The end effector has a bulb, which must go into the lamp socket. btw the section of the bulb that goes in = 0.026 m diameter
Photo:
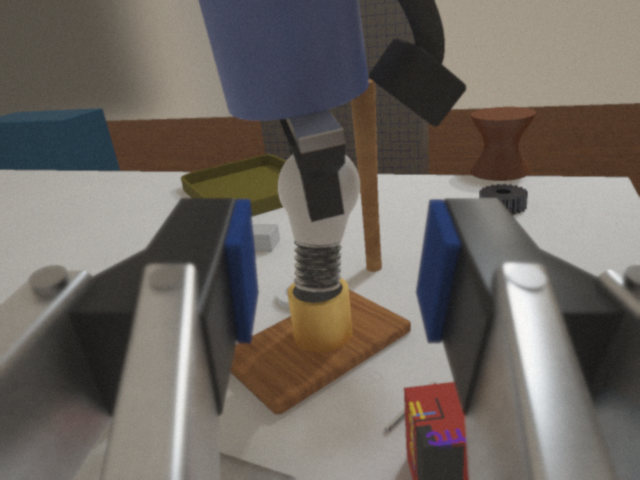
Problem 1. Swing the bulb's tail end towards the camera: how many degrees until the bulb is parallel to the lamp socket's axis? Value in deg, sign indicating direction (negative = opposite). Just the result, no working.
10
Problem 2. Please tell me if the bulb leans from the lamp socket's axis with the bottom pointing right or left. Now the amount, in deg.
7° left
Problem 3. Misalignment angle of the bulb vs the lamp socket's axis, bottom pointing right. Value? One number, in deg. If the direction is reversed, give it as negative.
-7
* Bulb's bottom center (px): (317, 284)
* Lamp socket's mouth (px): (317, 289)
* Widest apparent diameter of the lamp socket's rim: 50 px
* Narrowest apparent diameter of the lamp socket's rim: 26 px
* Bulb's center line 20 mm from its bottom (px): (317, 249)
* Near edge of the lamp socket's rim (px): (319, 302)
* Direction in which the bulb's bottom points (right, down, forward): [-0.02, 0.97, 0.26]
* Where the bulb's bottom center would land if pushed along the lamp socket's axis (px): (317, 288)
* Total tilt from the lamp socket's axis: 12°
